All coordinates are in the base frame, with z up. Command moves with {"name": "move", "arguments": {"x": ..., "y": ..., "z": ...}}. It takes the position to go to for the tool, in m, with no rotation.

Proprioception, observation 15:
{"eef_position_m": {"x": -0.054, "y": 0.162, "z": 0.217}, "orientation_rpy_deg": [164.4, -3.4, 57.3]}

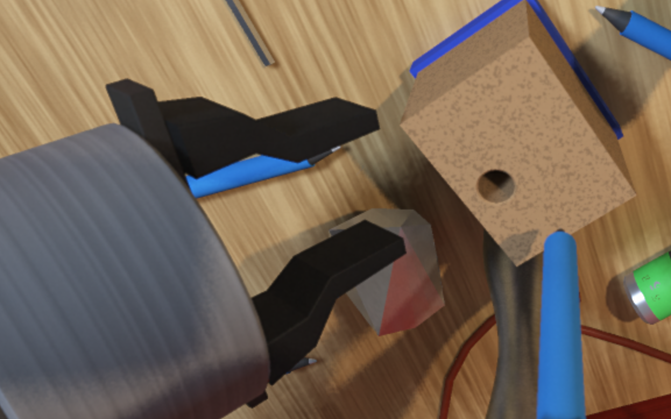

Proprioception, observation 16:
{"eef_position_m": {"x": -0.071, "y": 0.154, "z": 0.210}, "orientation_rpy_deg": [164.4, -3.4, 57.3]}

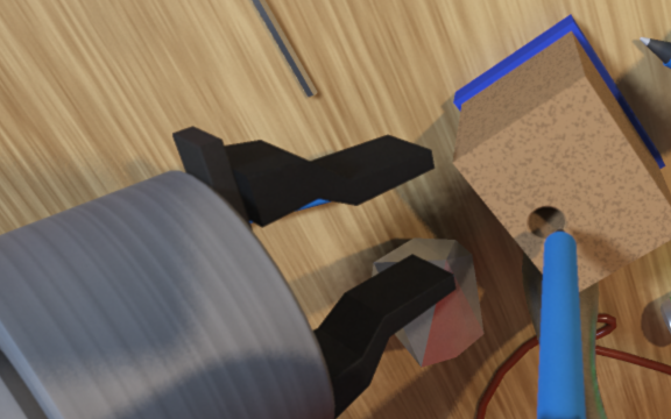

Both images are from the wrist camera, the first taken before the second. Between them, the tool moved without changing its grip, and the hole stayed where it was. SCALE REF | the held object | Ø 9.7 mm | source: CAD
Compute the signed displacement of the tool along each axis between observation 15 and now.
{"x": -0.017, "y": -0.008, "z": -0.007}
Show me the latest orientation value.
[164.4, -3.4, 57.3]
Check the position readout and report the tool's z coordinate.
0.210 m
